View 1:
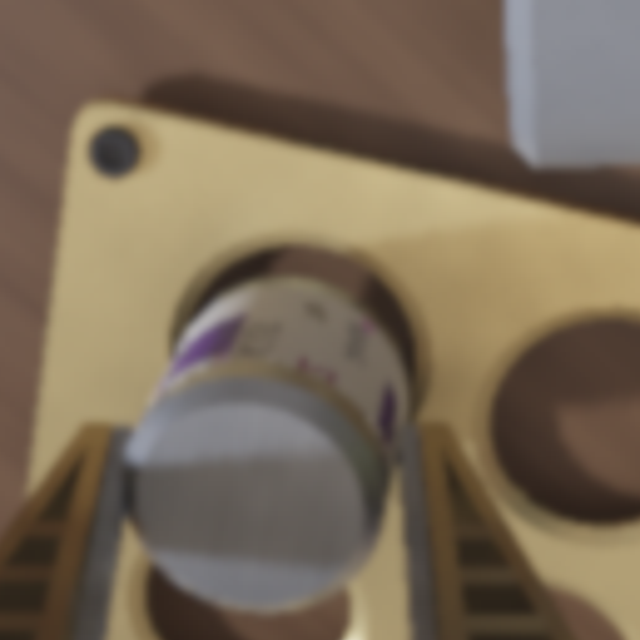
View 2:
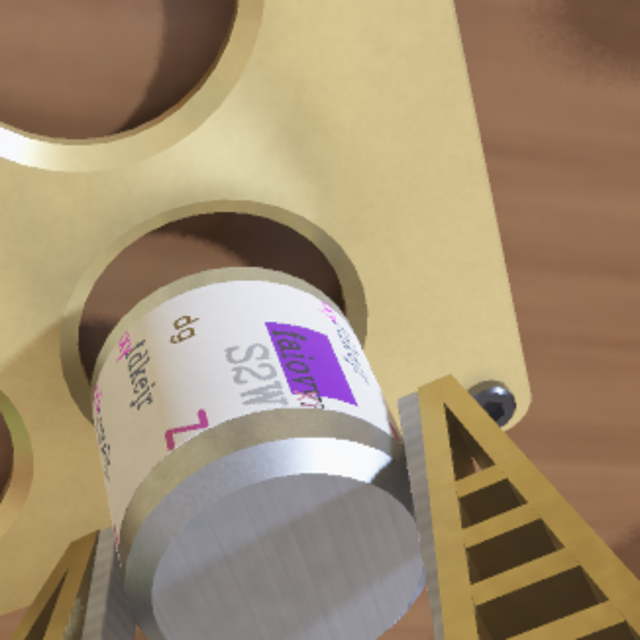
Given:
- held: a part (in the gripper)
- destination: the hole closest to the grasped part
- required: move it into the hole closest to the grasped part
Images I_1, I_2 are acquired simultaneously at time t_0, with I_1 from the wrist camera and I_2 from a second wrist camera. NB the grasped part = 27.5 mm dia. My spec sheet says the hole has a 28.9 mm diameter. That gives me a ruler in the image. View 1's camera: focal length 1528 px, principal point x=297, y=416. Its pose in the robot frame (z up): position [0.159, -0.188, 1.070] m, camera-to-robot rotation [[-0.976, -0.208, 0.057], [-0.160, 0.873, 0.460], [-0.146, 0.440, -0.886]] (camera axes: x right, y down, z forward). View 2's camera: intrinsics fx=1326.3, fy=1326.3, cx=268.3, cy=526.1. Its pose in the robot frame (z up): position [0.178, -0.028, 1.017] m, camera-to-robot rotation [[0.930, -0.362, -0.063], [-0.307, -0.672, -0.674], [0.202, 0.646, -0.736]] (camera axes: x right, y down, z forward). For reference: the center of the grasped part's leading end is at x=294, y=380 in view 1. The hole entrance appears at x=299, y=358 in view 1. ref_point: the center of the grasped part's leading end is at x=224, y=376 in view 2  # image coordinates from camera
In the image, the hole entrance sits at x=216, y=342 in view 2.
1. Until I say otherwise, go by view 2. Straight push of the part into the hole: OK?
Yes. It's lined up and straight, so slide it straight in.
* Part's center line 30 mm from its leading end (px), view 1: x=250, y=503
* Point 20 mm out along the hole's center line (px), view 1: x=273, y=431
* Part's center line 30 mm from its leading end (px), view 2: x=287, y=574
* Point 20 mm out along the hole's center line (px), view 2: x=253, y=458
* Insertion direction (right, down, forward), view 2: [-0.20, -0.65, 0.74]
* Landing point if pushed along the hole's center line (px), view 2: x=213, y=343
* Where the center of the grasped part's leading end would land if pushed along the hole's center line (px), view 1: x=301, y=359
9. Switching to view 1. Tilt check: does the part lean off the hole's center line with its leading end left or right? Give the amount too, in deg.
0 degrees
